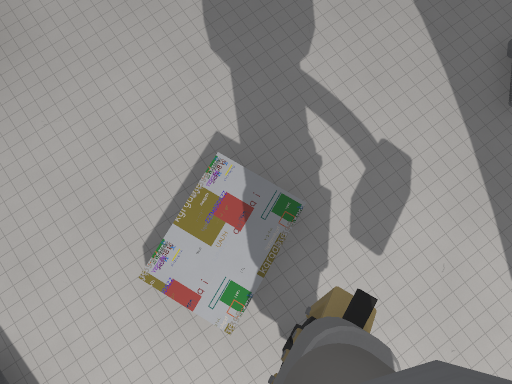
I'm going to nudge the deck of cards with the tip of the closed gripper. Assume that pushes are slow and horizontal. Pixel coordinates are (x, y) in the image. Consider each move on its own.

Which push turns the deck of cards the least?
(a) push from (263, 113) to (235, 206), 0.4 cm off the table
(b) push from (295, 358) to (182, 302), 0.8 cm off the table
(a)
